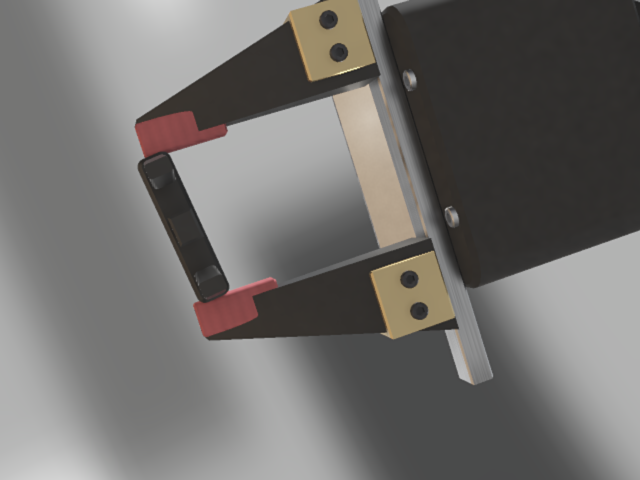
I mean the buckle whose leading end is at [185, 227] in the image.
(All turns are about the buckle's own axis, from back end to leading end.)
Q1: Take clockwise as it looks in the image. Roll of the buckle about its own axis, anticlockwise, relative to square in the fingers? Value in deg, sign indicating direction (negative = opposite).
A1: 7
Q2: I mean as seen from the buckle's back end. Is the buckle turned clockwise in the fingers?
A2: Yes
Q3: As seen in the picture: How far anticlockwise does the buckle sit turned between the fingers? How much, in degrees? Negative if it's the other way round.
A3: 7
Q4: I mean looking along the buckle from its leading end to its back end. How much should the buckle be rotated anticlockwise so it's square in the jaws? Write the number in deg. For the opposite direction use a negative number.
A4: -7
